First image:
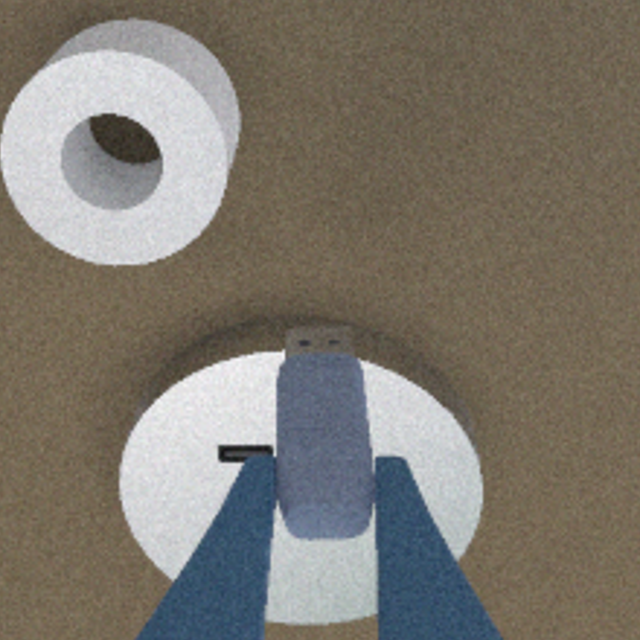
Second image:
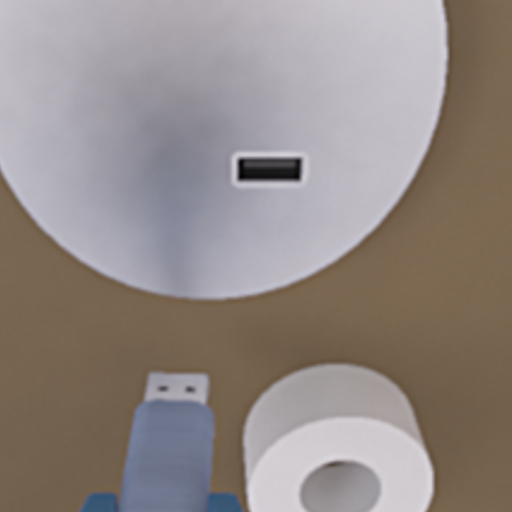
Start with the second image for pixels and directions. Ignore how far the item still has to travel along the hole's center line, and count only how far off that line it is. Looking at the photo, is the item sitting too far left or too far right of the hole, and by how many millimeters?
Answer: Too far left, 20.2 mm
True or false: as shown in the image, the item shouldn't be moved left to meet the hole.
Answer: True
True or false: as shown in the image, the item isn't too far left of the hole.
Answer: False
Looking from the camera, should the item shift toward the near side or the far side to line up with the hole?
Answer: Near side
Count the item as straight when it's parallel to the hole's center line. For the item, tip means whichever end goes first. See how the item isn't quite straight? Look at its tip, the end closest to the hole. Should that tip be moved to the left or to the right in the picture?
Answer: Left
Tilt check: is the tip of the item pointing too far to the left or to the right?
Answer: right
